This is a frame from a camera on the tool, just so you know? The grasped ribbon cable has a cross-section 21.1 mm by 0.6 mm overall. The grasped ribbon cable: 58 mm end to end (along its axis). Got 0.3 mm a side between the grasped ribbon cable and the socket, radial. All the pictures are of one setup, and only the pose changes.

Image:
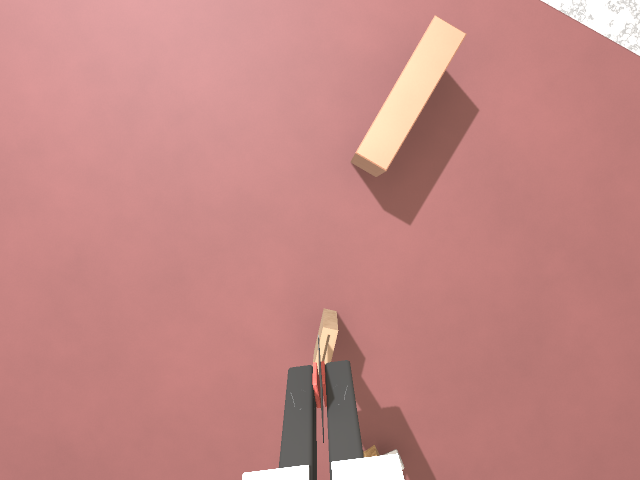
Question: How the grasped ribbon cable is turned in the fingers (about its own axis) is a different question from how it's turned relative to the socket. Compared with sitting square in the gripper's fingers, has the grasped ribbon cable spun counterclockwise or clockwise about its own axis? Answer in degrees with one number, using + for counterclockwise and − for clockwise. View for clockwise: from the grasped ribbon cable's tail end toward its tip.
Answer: -7.0
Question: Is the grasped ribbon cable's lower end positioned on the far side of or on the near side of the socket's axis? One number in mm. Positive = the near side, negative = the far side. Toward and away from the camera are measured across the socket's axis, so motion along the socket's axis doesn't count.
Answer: 3.7
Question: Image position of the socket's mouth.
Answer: [324, 354]
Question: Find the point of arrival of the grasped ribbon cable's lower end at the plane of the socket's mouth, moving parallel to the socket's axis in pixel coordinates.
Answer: [319, 347]
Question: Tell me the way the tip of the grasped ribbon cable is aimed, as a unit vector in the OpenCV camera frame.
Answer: [-0.03, -0.12, 0.99]
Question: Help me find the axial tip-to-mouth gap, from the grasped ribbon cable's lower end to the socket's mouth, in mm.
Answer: 10.5 mm

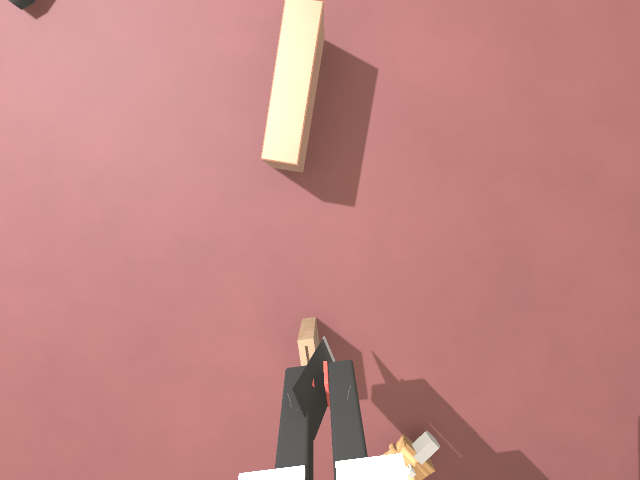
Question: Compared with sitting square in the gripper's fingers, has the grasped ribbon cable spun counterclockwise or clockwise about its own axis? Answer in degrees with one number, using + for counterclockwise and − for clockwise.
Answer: 15.0
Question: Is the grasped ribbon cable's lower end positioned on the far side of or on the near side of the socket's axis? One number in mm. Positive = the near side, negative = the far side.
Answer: 7.1
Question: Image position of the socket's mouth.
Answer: [309, 366]
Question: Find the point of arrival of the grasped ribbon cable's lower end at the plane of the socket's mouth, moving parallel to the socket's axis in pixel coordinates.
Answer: [332, 354]
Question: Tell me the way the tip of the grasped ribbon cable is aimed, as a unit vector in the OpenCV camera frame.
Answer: [0.22, -0.11, 0.97]
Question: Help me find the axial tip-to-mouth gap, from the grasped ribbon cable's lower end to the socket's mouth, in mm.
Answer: 0.7 mm

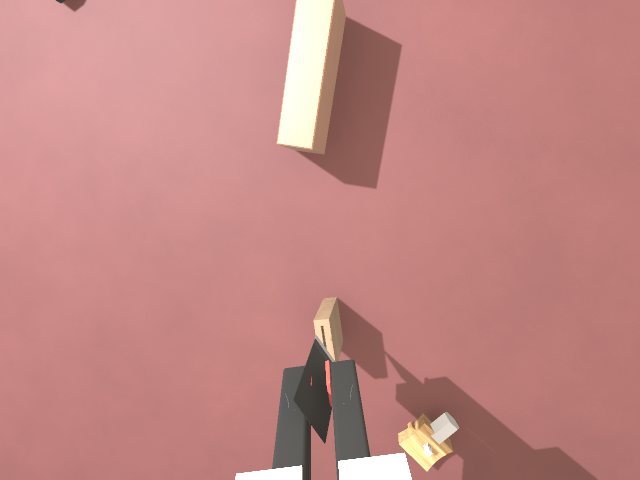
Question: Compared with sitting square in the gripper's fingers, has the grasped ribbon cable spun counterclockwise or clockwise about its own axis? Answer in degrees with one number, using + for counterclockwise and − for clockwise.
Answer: 26.6
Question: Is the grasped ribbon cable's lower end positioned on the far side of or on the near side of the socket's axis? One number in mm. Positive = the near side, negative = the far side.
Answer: 1.2
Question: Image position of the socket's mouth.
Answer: [325, 345]
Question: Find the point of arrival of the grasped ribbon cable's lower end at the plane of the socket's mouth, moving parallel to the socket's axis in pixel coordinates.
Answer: [329, 344]
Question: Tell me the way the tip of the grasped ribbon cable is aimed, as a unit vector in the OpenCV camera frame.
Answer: [0.14, -0.18, 0.97]
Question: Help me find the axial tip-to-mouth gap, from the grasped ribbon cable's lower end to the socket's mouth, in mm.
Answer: 8.7 mm

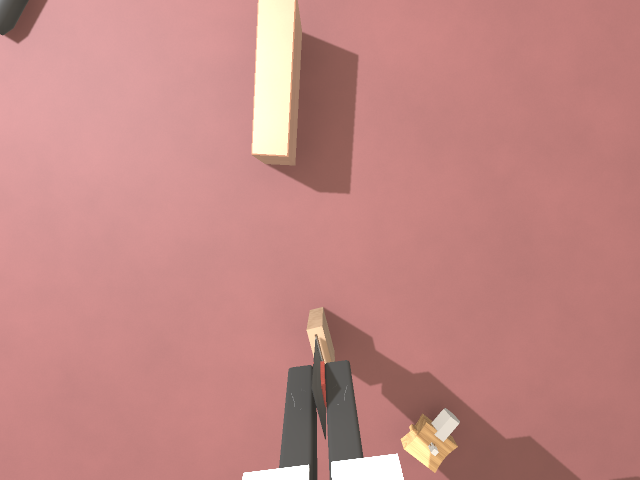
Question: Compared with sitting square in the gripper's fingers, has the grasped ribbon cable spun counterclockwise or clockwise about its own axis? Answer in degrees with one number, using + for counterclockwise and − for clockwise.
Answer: 6.1
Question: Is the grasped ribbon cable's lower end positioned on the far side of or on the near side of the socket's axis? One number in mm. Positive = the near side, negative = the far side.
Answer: 0.0
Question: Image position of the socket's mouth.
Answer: [321, 354]
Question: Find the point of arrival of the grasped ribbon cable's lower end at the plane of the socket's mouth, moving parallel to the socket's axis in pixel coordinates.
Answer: [321, 354]
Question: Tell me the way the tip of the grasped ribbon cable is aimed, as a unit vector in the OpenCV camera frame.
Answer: [0.02, -0.08, 1.00]
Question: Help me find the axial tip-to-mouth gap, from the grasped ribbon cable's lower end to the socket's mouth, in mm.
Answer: 2.6 mm

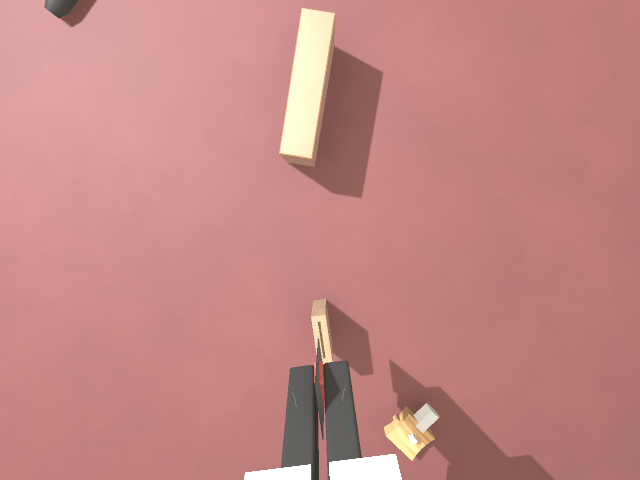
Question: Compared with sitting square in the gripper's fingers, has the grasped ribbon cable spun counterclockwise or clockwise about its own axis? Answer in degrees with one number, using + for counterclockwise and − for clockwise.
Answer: 0.0
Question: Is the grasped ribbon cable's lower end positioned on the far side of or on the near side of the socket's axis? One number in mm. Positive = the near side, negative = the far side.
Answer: 0.0
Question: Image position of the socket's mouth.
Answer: [321, 340]
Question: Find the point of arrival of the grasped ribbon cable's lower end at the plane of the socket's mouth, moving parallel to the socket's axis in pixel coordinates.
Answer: [321, 340]
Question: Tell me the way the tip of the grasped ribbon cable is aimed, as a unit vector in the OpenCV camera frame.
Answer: [0.02, -0.08, 1.00]
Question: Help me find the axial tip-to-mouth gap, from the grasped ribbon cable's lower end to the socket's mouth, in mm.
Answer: 24.7 mm

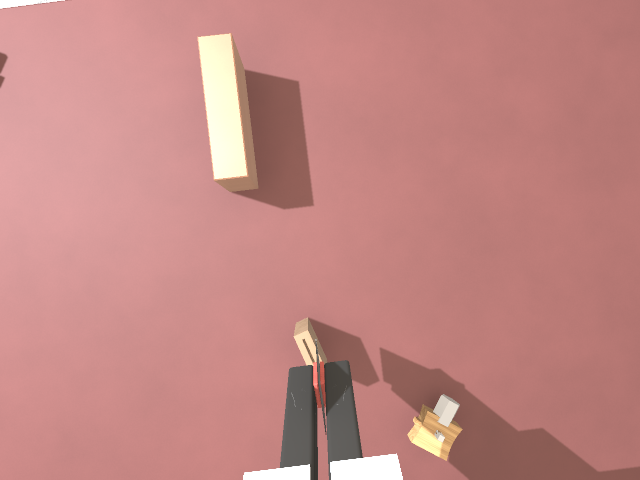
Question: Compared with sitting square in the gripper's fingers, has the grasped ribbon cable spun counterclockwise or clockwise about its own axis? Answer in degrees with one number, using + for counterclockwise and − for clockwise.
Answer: 0.0
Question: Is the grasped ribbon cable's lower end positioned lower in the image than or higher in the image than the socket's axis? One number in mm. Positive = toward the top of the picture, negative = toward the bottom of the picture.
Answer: 1.8
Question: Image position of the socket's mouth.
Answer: [311, 357]
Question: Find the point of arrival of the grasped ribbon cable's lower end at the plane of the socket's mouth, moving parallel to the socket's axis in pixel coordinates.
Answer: [318, 354]
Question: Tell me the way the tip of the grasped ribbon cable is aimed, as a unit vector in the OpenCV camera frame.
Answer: [-0.02, -0.01, 1.00]
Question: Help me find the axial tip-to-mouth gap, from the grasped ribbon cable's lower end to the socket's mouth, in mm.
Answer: 9.1 mm

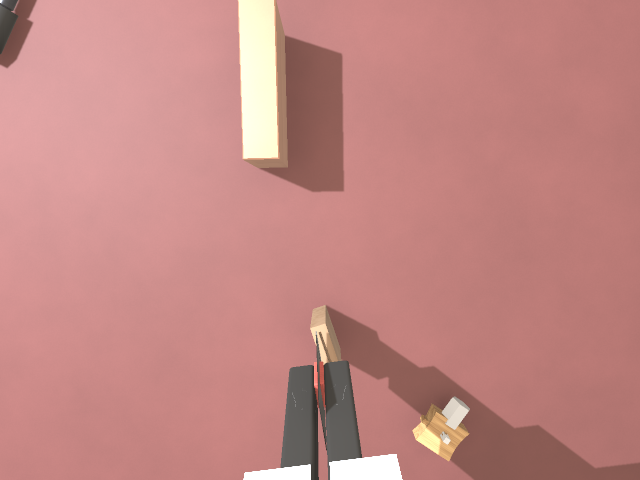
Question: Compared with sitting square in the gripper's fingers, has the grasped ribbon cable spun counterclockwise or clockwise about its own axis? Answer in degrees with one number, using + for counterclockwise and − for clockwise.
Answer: -0.1
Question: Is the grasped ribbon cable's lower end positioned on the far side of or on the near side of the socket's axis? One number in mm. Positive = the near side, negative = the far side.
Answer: 2.7
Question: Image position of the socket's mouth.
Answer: [326, 351]
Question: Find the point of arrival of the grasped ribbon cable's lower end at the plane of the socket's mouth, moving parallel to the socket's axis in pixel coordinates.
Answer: [319, 346]
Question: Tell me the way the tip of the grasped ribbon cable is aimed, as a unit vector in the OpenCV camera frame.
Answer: [-0.02, -0.23, 0.97]
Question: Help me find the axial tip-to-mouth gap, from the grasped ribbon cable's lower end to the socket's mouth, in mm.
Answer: 5.2 mm

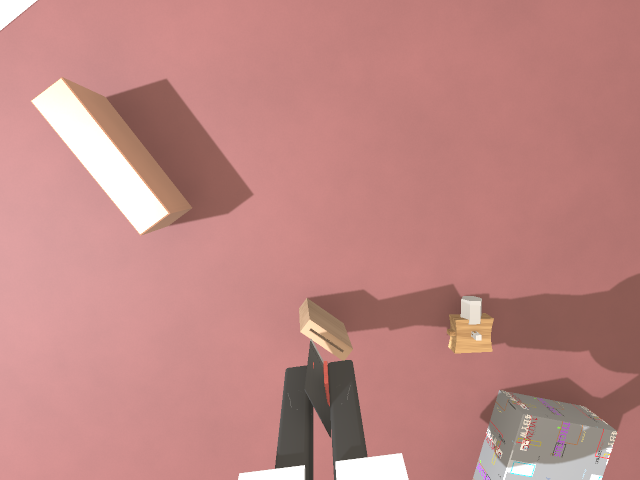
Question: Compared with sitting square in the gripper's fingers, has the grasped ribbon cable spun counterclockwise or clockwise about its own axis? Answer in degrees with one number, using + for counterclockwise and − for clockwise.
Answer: 19.4
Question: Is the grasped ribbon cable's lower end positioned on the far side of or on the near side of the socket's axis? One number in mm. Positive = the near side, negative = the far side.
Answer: -4.9
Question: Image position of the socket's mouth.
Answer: [326, 340]
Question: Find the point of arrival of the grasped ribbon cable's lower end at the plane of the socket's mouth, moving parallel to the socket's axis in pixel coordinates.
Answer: [319, 350]
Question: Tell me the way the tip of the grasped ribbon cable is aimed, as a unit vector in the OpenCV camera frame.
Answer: [0.02, -0.08, 1.00]
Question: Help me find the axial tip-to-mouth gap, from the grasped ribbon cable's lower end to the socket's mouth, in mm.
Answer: 6.6 mm
